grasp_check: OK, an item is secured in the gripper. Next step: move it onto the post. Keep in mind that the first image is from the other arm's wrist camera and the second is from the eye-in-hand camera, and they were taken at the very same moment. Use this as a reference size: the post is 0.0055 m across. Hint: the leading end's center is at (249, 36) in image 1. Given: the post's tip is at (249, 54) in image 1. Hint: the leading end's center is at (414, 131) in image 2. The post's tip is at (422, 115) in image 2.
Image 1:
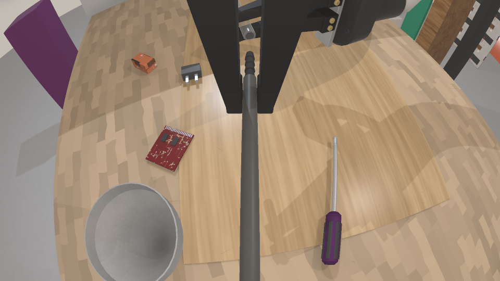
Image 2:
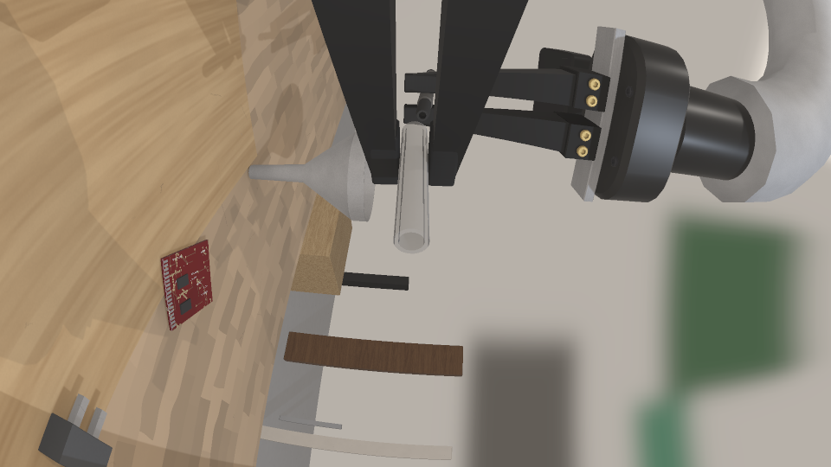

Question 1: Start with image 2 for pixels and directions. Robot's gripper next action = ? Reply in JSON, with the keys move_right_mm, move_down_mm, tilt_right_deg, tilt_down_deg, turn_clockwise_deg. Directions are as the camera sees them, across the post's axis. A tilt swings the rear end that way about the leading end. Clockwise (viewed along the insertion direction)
{"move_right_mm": 1.5, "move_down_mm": 0.0, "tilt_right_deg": -3, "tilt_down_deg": -14, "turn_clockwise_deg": 0}
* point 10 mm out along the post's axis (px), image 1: (249, 44)
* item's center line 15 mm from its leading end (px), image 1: (244, 24)
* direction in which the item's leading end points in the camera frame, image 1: [0.24, 0.85, -0.47]
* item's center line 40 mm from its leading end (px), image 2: (412, 215)
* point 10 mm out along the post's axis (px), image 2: (421, 122)
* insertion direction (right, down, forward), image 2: [0.07, -0.53, 0.85]
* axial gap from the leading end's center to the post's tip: 23 mm
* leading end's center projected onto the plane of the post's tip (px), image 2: (418, 115)
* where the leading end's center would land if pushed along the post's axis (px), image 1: (249, 56)
